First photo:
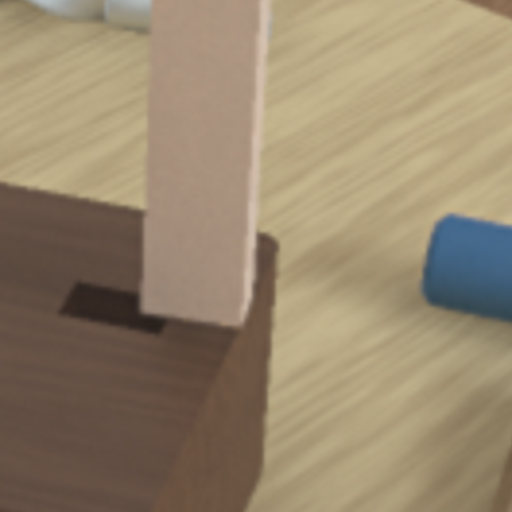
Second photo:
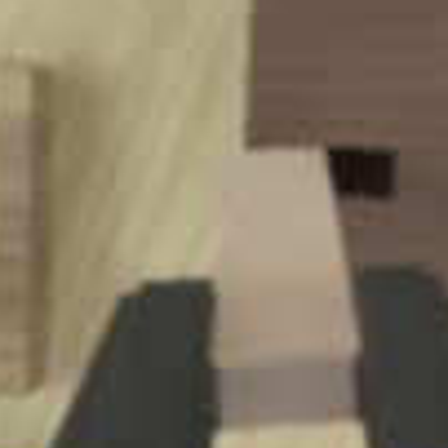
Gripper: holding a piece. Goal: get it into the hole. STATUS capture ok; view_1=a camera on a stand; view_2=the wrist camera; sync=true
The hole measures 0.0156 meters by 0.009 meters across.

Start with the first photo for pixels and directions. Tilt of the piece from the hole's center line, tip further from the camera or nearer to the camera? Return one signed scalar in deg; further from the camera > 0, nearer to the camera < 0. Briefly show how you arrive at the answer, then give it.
If it were straight, the piece would be seen about 55° from end-on
It's seen about 54° from end-on
Its rear end leans 55 - 54 = 1° nearer to the camera, so its tip points further from the camera
Answer: 1
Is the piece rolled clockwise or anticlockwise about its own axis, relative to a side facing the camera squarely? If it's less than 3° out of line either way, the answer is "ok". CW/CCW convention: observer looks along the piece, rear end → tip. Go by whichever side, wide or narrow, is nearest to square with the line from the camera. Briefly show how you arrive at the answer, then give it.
Across its tip, its midline runs from (152, 301) to (241, 314)
Square to the camera, that would run from (151, 305) to (242, 309)
So it's rolled about 10° clockwise
Answer: Clockwise
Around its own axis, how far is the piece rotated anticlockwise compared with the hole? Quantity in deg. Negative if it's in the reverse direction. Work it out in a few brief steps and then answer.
Across its tip, its midline runs from (152, 301) to (241, 314)
Matched to the hole, that would run from (153, 299) to (240, 316)
So it's rolled about 5° anticlockwise
Answer: 5
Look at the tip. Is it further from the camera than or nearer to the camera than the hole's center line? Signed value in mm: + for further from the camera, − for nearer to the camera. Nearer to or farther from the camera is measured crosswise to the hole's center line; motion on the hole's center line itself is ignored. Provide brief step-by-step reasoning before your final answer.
The first photo: tip at (196, 307), hole at (117, 307)
The second photo: tip at (279, 171), hole at (350, 172)
Let g be the gap along the axis, d the offset away from the first photo's camera, and s the offset to the right in the first photo
s ≈ 11.4 mm
In the first photo it looks 0.4 mm out along the axis: 0.82 g + 0.57 d - 0.01 s = 0.4
In the second photo it looks -2.9 mm out along the axis: 0.28 g + 0.96 d - 0.01 s = -2.9
Solving: g = 3.3 mm, d = -3.9 mm
Answer: -3.9
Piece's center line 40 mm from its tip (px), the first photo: (207, 67)
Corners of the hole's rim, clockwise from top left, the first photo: (76, 281), (177, 301), (160, 335), (57, 314)
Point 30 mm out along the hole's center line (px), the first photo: (123, 131)
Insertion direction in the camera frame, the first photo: [-0.01, 0.84, 0.54]
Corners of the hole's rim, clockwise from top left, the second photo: (305, 145), (397, 148), (394, 199), (303, 196)
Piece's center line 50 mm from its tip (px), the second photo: (283, 269)
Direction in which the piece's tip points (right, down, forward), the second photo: [-0.16, -0.18, 0.97]
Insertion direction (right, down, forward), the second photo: [-0.16, -0.20, 0.97]
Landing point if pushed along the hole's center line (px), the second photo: (279, 166)
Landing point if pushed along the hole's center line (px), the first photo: (195, 327)
